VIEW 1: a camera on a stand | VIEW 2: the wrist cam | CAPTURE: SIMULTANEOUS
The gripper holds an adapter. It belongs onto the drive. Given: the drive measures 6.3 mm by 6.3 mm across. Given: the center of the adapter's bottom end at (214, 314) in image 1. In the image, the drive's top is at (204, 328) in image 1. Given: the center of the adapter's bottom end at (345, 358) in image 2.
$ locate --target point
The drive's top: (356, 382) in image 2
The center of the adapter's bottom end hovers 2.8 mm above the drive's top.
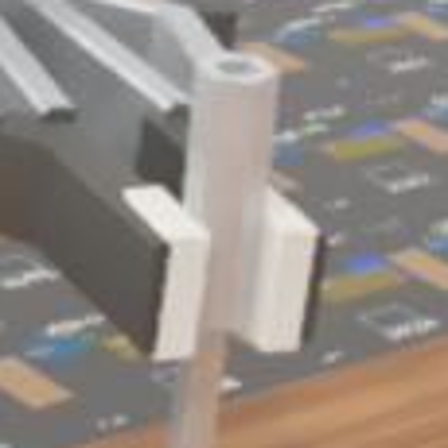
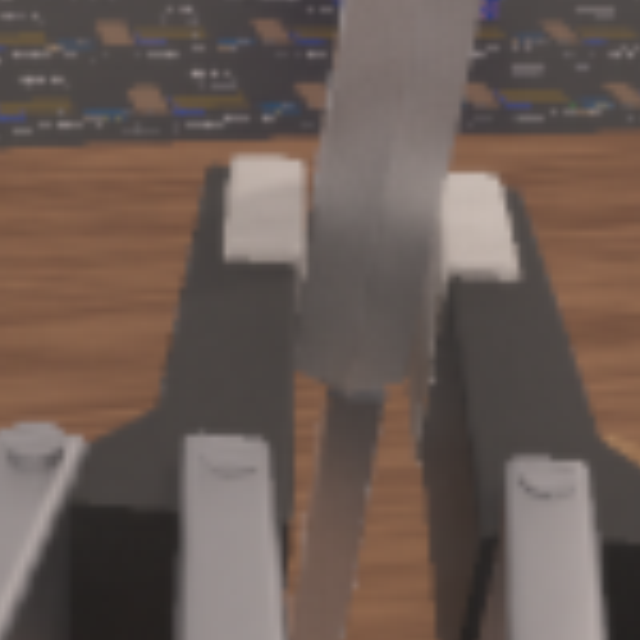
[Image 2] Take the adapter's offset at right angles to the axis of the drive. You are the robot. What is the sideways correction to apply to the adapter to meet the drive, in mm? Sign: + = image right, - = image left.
+1.5 mm
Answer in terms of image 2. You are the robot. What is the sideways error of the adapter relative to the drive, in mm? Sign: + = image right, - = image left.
-1.5 mm
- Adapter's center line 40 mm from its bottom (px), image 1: (234, 102)
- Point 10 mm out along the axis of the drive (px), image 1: (211, 277)
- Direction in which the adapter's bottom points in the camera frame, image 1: [-0.10, 0.83, 0.55]
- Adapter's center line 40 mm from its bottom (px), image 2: (409, 7)
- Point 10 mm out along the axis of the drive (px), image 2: (368, 303)
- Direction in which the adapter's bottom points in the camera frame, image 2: [-0.09, 0.83, 0.56]
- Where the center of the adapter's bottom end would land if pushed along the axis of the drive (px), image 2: (341, 380)
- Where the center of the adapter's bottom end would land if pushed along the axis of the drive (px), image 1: (212, 328)
